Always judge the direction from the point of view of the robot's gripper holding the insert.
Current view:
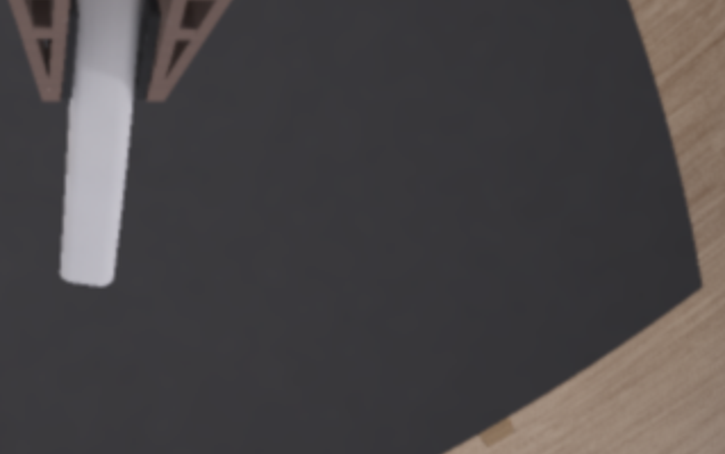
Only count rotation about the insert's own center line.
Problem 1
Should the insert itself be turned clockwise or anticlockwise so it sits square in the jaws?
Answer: anticlockwise
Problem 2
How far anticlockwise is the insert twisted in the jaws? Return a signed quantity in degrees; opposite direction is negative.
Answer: -12
